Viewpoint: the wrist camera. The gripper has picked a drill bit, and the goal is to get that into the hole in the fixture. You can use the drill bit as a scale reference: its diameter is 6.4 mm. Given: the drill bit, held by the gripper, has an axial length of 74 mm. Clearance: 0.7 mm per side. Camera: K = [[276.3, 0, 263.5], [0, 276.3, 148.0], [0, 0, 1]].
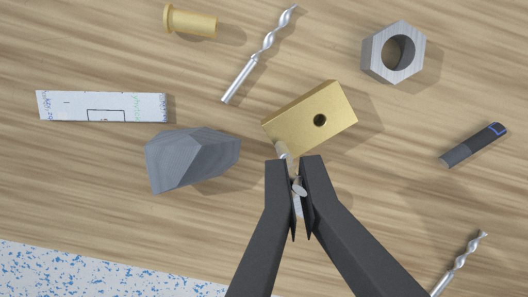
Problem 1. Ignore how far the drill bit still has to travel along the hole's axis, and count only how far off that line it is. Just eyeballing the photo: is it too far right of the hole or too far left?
It's too far left.
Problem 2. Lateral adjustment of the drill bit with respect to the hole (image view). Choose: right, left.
Right
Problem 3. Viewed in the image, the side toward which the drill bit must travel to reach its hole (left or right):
Right
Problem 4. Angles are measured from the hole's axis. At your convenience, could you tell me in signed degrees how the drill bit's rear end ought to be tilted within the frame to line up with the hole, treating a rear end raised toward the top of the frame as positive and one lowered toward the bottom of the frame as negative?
-2°
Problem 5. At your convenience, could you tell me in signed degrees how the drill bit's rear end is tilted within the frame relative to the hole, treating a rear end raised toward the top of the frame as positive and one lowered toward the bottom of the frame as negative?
+2°
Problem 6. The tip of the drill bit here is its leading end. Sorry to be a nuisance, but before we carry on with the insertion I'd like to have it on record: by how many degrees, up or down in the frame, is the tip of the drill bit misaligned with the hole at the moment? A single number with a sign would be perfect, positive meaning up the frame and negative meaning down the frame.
-2°
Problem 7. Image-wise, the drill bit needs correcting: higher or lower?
Higher
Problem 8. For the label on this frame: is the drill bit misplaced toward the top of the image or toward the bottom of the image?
Bottom
